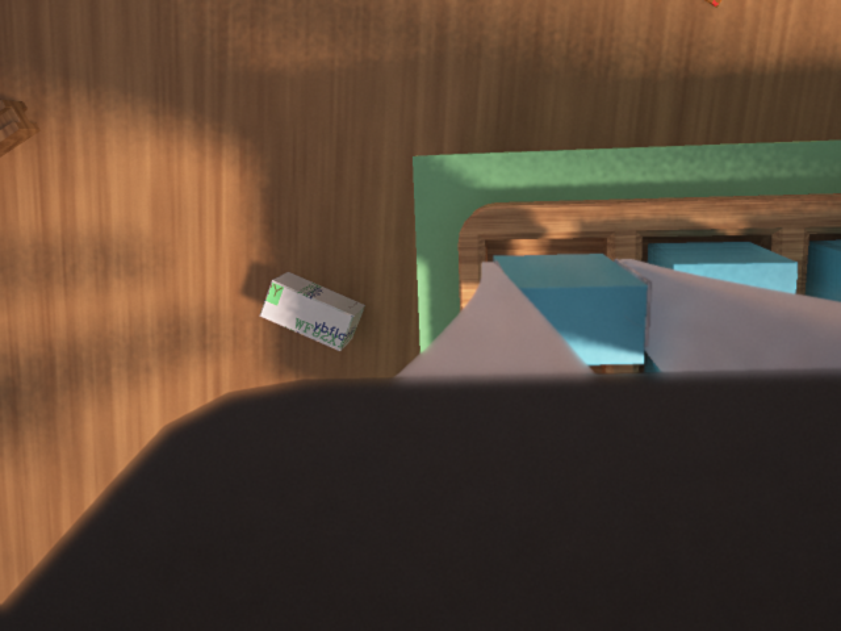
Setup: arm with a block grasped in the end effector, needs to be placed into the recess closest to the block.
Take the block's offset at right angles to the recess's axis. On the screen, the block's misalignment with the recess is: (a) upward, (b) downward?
(a) upward
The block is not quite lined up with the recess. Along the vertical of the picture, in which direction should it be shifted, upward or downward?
Downward
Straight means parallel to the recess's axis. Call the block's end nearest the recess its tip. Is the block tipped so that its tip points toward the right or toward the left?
Its tip points toward the left.
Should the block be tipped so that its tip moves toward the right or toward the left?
Its tip should move toward the right.
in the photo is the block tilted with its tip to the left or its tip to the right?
left
